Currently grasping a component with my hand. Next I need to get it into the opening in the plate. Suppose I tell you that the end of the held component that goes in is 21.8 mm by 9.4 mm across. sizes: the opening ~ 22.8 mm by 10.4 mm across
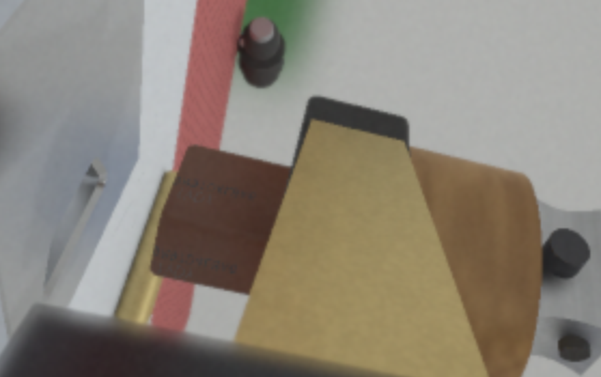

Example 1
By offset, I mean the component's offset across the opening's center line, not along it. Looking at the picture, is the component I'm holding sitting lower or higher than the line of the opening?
higher

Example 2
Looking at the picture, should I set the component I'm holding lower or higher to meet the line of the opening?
lower

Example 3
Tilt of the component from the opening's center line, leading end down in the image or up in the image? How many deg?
0°

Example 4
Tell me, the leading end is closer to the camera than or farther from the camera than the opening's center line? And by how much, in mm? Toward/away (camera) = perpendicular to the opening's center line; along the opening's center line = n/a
7.8 mm closer

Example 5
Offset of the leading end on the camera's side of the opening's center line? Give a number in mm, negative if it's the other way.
+7.8
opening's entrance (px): (76, 218)
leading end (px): (173, 196)
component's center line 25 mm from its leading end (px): (337, 232)
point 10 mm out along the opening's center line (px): (141, 232)
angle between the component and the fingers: 90°
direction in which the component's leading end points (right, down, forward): [-0.96, -0.24, -0.11]
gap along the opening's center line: 14.3 mm
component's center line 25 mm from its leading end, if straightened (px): (337, 232)
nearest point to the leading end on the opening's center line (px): (168, 238)
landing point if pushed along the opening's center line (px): (76, 174)
